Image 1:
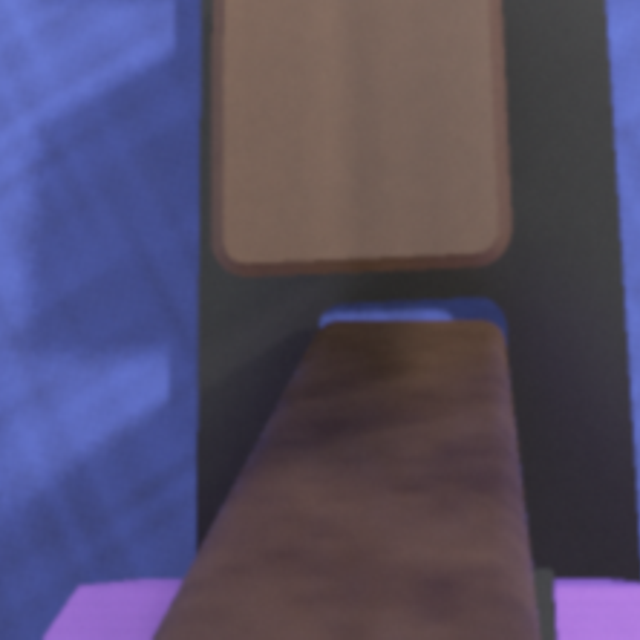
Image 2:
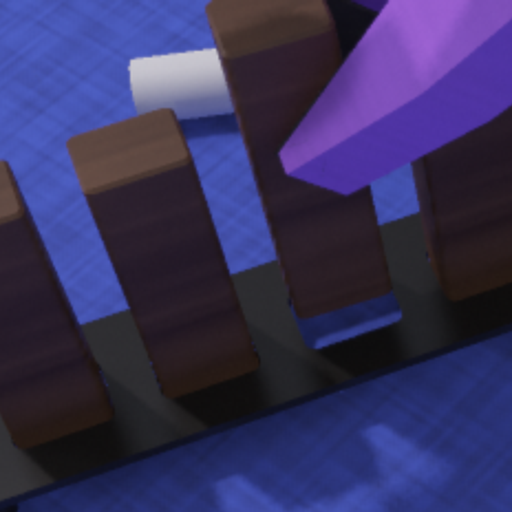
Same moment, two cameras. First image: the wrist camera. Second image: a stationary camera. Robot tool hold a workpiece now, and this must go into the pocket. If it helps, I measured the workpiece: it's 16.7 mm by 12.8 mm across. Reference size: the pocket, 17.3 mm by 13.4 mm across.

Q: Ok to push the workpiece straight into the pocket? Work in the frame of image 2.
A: No. Turn the workpiece 2 degrees anticlockwise, as seen from its back end. Then slide it straight in.
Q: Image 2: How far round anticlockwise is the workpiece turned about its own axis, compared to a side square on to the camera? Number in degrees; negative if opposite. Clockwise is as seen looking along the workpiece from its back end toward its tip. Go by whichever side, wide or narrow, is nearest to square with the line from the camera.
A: 5
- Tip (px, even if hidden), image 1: (408, 457)
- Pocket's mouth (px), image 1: (414, 435)
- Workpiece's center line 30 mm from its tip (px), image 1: (383, 623)
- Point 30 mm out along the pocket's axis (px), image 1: (394, 579)
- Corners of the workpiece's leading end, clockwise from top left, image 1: (323, 328), (496, 328), (497, 592), (316, 592)
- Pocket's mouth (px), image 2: (344, 307)
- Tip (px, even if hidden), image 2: (337, 281)
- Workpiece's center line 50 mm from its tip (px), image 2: (280, 58)
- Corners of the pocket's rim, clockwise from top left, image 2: (285, 296), (380, 264), (405, 318), (308, 351)
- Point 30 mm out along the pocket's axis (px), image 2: (313, 185)
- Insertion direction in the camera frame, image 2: [0.04, 0.55, 0.84]
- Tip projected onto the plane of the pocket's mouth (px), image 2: (343, 308)
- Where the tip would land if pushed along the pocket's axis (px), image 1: (412, 431)
